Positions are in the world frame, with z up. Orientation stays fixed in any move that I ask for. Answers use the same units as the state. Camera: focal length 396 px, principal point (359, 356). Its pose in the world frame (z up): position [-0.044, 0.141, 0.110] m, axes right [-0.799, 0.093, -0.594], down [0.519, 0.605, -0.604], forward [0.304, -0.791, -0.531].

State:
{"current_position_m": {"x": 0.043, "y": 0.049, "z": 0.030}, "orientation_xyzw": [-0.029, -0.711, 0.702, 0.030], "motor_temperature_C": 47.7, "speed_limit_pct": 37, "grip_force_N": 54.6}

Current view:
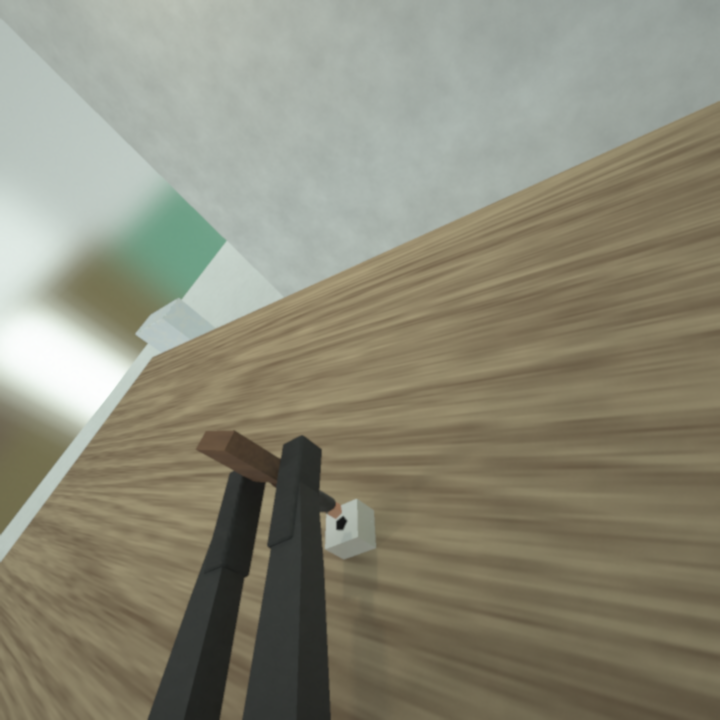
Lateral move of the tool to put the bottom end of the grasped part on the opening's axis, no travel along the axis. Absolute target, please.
{"x": 0.046, "y": 0.050, "z": 0.030}
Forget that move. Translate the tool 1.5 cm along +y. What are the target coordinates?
{"x": 0.043, "y": 0.064, "z": 0.030}
